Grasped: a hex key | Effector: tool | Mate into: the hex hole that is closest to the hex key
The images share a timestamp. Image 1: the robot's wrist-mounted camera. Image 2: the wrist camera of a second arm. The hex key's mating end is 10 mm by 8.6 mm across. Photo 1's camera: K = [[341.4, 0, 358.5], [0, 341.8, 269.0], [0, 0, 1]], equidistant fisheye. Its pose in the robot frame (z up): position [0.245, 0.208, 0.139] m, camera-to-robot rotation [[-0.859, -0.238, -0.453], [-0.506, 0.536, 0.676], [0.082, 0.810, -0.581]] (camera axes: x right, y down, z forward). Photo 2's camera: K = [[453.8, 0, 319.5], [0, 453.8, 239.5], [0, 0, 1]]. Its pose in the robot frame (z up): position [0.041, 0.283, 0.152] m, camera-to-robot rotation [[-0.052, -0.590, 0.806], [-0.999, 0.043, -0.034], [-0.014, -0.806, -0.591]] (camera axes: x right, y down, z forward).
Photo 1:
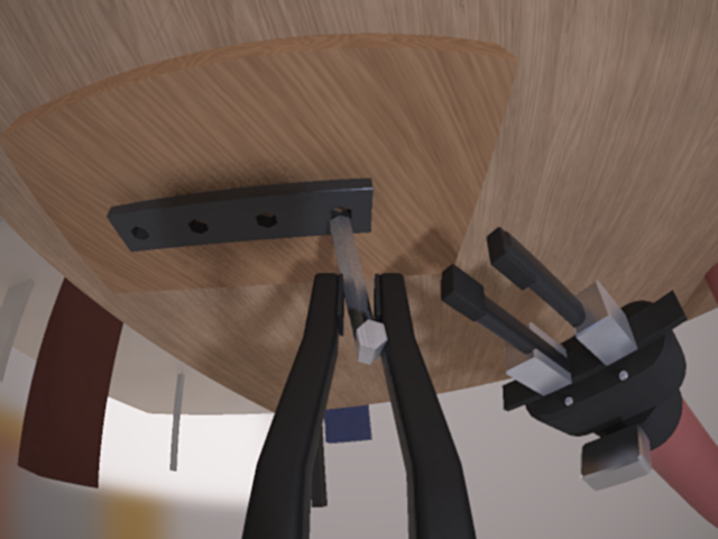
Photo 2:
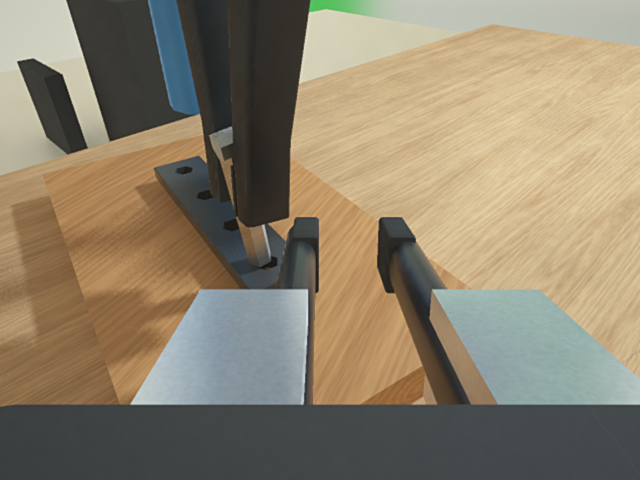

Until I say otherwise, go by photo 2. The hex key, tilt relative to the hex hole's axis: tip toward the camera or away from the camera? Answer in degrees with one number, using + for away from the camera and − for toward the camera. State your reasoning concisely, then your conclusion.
Tip at x=260, y=258
50 mm back along its center line: x=235, y=162
If it were straight, that would be at x=247, y=147
The difference has a component of 11.4 px toward the camera
At about 1.26 px/mm, that's 11.4 / 1.26 = 9.0 mm
Its rear end leans asin(9.0 / 50) = 10° that way, so its tip points away from the camera
Answer: 10
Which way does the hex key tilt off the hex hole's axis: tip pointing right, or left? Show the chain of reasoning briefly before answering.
Tip at x=260, y=258
50 mm back along its center line: x=235, y=162
If it were straight, that would be at x=247, y=147
The difference has a component of 12.7 px left
At about 2.96 px/mm, that's 12.7 / 2.96 = 4.3 mm
Its rear end leans asin(4.3 / 50) = 5° that way, so its tip points right
Answer: right
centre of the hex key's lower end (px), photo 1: x=339, y=221
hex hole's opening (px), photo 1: x=341, y=214
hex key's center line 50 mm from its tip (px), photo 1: x=363, y=329
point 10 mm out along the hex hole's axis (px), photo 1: x=342, y=231
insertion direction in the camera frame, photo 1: [-0.08, -0.81, 0.58]
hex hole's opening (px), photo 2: x=266, y=262
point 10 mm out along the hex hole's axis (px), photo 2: x=264, y=243
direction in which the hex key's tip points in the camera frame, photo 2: [0.07, 0.68, 0.73]
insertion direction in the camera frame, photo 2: [0.01, 0.81, 0.59]
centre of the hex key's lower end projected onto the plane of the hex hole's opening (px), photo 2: x=260, y=262
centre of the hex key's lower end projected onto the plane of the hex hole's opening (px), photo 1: x=338, y=218
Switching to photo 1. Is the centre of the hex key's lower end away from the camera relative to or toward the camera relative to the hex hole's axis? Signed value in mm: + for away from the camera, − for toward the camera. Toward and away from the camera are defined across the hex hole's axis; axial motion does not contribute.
2.0
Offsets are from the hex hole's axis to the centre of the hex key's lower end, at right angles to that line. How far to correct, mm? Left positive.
-1.1 mm
